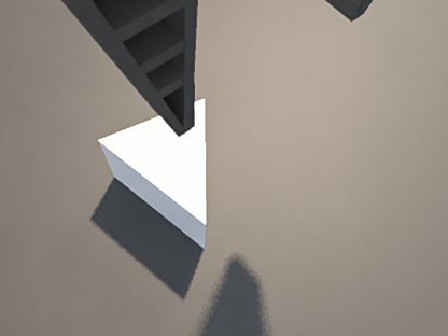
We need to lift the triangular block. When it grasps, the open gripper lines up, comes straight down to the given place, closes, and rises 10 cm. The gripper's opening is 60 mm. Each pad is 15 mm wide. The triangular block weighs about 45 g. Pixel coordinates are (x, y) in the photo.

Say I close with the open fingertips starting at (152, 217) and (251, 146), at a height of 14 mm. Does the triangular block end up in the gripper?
Yes.
